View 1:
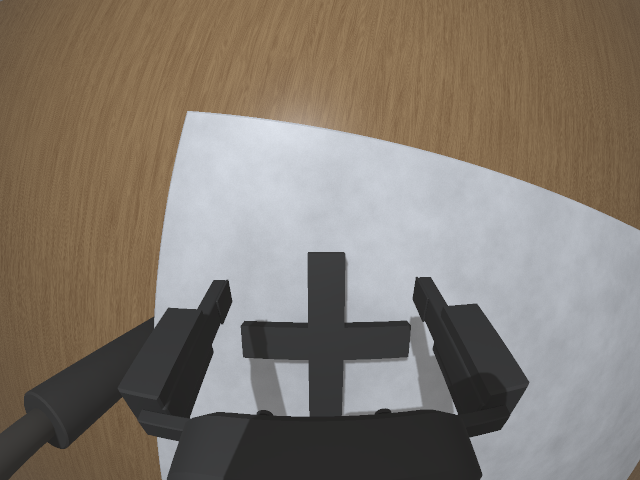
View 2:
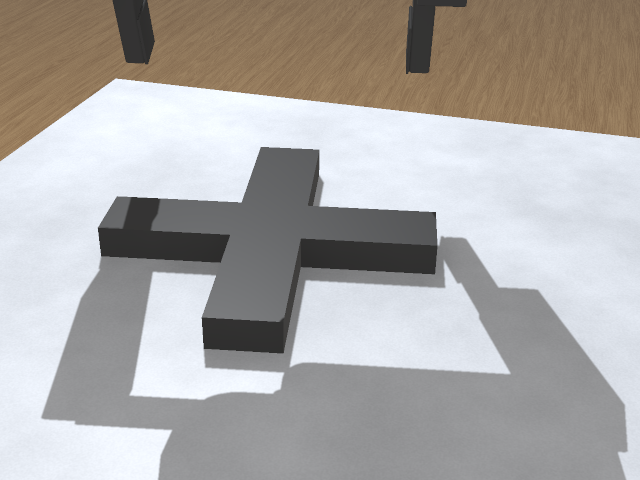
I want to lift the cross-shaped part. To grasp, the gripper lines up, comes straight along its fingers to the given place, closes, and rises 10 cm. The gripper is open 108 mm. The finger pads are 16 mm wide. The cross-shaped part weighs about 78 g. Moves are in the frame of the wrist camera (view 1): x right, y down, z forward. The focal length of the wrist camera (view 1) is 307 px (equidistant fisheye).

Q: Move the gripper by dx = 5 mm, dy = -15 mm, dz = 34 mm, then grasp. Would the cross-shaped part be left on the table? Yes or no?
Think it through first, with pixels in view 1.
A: Open fingertips: (250, 260) and (405, 258)
Their height above the table: 26 mm
Way in: clear.
Between the pads: nothing. They close 11 mm short of it.
Answer: Yes
